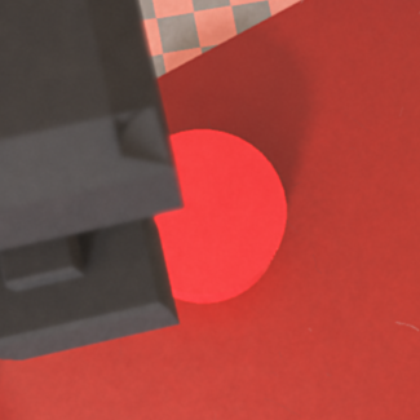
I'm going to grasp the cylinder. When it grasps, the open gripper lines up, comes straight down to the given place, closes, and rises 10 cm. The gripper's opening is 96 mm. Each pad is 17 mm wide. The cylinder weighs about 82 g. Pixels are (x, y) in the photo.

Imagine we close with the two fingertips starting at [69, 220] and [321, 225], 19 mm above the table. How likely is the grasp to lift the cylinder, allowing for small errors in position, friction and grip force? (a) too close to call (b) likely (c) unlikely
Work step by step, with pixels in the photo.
Way in: clear.
The fingers overlap it by 11 mm from their tips.
Width at the pads: 61 mm
Once gripped, the pads press on it head-on.
Weight: about 82 g
Center of mass: [203, 219], 2 mm horizontally from the middle of where it's gripped
The pads can hold that.
Answer: b
